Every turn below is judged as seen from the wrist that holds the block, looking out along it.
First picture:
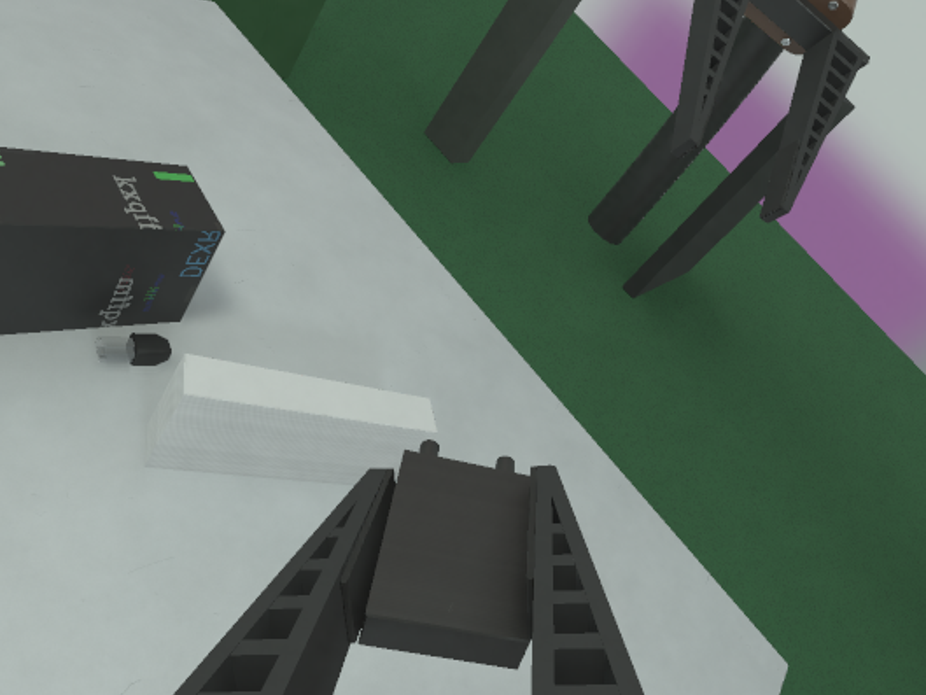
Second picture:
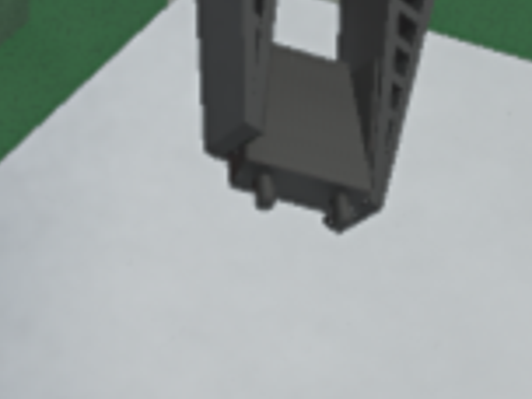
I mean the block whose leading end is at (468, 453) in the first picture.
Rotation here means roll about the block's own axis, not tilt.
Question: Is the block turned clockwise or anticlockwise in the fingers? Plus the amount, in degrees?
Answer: Clockwise, 17°
